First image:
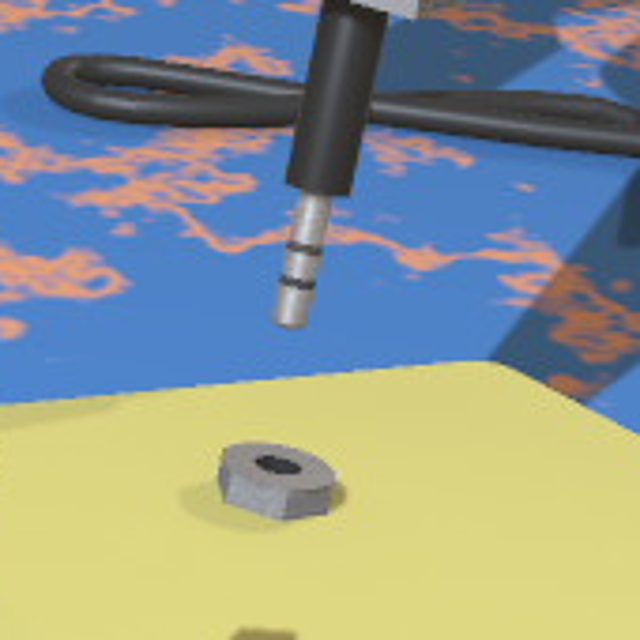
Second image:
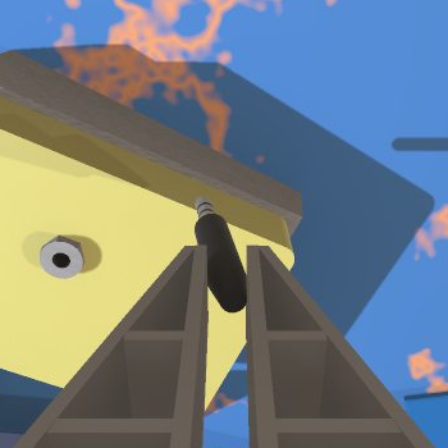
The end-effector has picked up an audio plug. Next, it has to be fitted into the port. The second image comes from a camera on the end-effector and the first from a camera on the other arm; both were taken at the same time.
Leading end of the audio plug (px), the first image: (287, 326)
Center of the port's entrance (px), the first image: (278, 465)
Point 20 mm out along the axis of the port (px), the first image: (326, 240)
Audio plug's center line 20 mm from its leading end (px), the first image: (329, 129)
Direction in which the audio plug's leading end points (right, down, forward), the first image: [-0.22, 0.97, 0.14]
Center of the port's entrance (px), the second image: (61, 260)
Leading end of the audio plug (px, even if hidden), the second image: (202, 202)
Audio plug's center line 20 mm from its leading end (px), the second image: (215, 242)
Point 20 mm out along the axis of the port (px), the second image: (41, 309)
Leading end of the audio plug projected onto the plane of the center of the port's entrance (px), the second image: (202, 201)
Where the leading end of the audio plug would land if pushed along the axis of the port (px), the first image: (286, 335)
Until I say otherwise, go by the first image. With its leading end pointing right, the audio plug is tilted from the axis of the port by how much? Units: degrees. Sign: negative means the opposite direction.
0
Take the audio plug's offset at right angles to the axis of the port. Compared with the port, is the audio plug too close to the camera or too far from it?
Too far
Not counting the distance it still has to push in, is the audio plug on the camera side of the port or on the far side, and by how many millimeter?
On the far side, 35.5 mm.
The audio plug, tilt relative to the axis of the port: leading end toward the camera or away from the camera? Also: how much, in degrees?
7° toward
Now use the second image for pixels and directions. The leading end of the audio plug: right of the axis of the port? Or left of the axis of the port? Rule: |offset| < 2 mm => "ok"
Right
